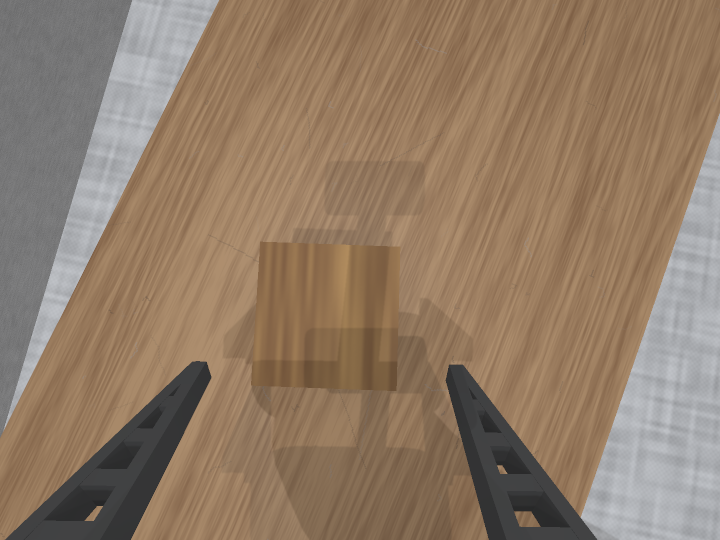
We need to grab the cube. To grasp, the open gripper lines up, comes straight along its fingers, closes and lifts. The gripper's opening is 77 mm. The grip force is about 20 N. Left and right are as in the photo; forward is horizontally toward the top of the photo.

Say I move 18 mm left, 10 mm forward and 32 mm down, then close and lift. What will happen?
A finger hits the cube on the way in.

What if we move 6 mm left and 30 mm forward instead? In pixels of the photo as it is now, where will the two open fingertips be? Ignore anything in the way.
[193, 275] and [425, 278]

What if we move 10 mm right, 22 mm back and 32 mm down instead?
[268, 404] and [451, 407]

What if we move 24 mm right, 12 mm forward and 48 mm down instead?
[308, 320] and [469, 322]

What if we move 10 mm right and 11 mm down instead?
[250, 362] and [465, 365]
